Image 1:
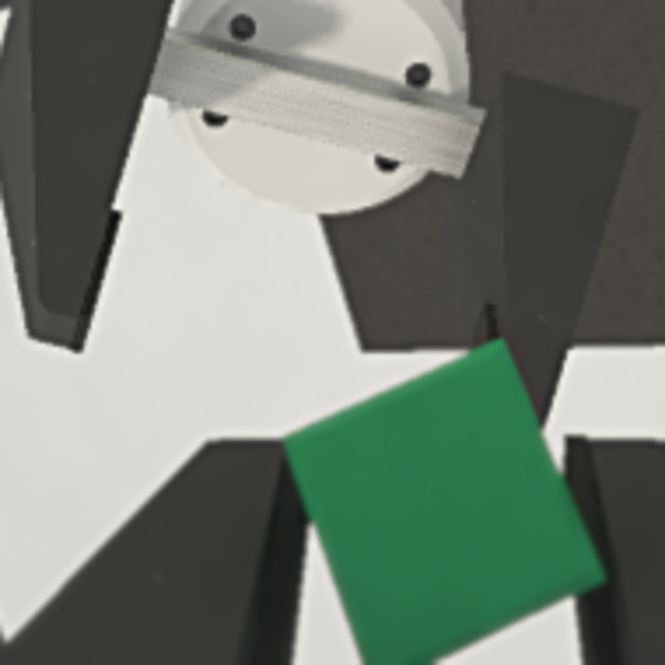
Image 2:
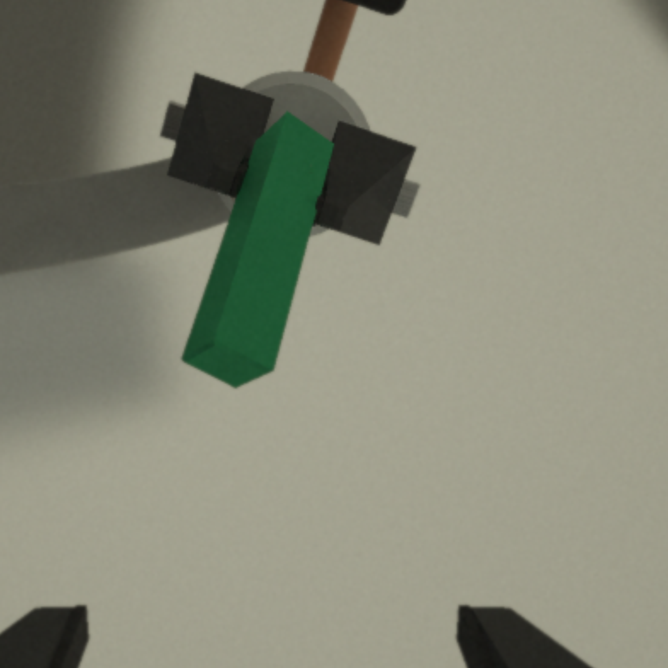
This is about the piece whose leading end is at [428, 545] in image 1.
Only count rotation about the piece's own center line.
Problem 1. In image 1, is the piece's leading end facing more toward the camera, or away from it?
away

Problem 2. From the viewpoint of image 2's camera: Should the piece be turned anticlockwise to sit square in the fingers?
yes

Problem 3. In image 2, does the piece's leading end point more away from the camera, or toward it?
toward

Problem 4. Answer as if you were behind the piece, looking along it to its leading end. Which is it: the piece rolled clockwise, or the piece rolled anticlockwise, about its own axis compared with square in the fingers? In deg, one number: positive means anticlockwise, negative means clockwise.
23
